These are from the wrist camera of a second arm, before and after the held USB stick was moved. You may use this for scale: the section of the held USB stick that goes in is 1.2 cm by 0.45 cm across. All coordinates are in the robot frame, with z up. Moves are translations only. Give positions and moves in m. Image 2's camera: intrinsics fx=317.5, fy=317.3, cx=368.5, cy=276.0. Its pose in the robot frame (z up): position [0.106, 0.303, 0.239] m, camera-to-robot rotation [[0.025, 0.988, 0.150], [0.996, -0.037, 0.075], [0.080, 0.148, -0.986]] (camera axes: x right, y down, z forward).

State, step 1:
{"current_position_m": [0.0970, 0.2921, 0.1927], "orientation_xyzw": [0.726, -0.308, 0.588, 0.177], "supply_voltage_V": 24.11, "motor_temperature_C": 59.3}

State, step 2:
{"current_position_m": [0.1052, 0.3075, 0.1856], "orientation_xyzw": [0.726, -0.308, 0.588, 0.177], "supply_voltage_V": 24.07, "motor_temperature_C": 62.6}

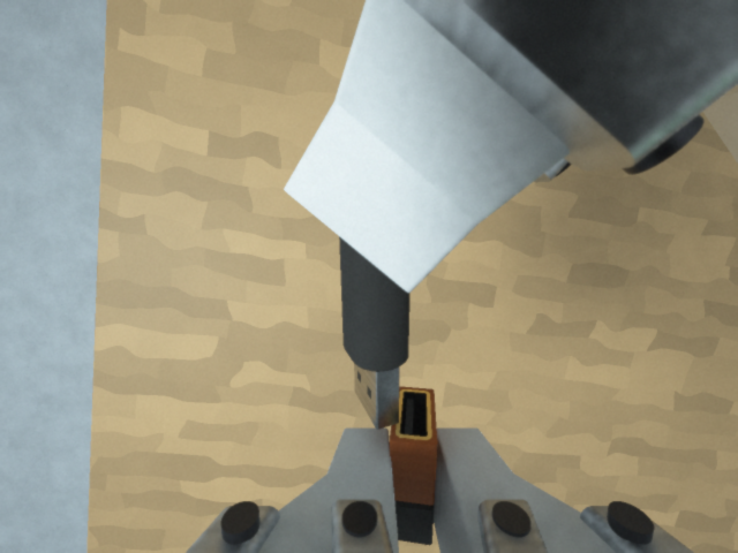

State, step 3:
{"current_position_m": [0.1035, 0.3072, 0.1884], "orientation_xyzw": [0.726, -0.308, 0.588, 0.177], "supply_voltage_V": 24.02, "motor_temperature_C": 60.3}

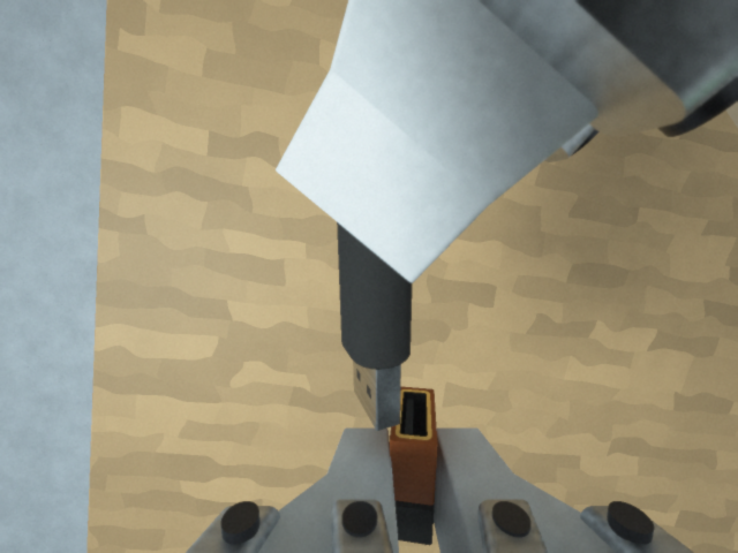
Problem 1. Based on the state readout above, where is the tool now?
[0.1035, 0.3072, 0.1884]

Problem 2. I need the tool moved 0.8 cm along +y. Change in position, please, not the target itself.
[0.0000, 0.0080, 0.0000]

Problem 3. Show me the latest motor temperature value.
60.3 C
